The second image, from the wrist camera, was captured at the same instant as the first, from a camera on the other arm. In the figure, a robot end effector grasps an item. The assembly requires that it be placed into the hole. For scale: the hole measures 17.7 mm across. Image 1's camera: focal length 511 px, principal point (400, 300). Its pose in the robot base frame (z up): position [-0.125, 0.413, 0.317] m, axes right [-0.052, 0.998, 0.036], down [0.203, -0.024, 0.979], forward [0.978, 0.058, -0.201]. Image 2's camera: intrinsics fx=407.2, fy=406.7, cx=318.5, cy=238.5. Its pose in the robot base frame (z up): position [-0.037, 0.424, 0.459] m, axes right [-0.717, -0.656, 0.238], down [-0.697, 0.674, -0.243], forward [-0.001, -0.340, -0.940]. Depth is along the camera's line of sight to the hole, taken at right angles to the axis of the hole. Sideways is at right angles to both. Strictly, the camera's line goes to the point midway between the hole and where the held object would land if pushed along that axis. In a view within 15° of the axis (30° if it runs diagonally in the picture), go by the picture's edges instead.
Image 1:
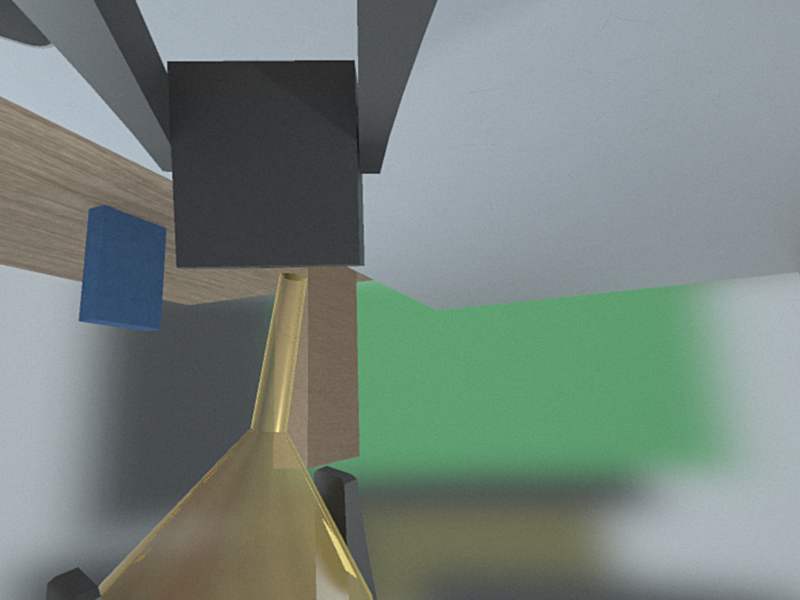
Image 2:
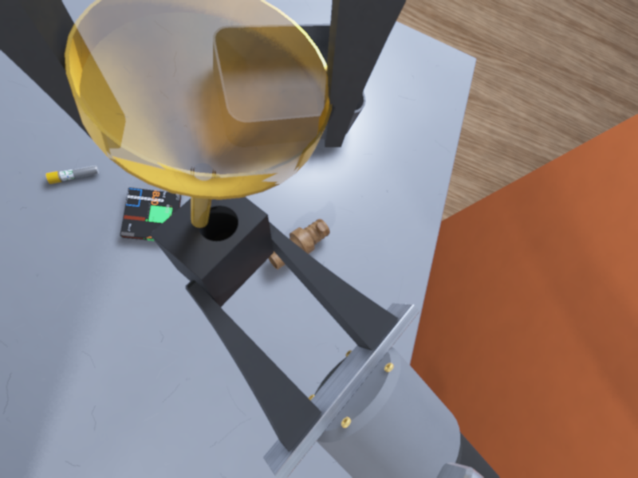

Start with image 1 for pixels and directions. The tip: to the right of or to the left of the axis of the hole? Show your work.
Tip at (293, 275), hole at (269, 267)
Gap along the axis ≈ 2.3 mm
Pushed straight in, it lands at (293, 267)
Its miss has a component of 23.6 px right
Scale that way ≈ 4.04 px/mm
Offset = 23.6 / 4.04 = 5.8 mm
Final answer: right
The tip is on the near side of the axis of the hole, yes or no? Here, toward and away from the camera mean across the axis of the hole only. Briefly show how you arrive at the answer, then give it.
Image 1: tip at (293, 275), hole at (269, 267)
Image 2: tip at (199, 220), hole at (218, 223)
Let g be the gap along the axis, d the offset away from image 1's camera, and s the offset to the right in image 1
s ≈ 5.8 mm
In image 1 it looks 2.3 mm out along the axis: 1.0 g + 0.01 d = 2.3
In image 2 it looks 3.9 mm out along the axis: 0.48 g + 0.85 d - 0.22 s = 3.9
Solving: g = 2.3 mm, d = 4.8 mm
Final answer: no
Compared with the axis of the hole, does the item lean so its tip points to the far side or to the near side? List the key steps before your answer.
If it were straight, the item would be seen about 90° from end-on
It's seen about 81° from end-on
Its tail end leans 90 - 81 = 9° to the near side, so its tip points to the far side
Final answer: far side
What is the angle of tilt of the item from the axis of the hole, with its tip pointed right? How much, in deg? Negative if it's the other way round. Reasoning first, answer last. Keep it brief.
Tip at (293, 275)
50 mm back along its center line: (261, 474)
If it were straight, that would be at (299, 464)
The difference has a component of 38.1 px left
At about 4.03 px/mm, that's 38.1 / 4.03 = 9.5 mm
Its tail end leans asin(9.5 / 50) = 11° that way, so its tip points right
Final answer: 11
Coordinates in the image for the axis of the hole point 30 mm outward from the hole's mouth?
(274, 387)
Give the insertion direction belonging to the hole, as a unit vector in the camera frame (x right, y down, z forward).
[-0.02, -1.00, -0.06]
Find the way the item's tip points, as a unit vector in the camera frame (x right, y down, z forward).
[0.13, -0.98, 0.14]
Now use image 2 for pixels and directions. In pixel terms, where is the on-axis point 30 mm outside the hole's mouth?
(203, 186)
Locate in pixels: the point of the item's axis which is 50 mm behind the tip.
(204, 153)
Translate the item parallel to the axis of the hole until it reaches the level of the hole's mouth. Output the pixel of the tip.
(200, 222)
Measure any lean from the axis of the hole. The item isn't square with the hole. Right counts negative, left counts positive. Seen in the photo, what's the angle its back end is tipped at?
-13°
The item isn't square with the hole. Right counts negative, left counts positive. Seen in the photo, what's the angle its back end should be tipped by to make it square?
13°
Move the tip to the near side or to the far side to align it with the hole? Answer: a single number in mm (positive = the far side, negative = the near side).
-3.5
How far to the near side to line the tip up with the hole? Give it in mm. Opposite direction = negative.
3.5
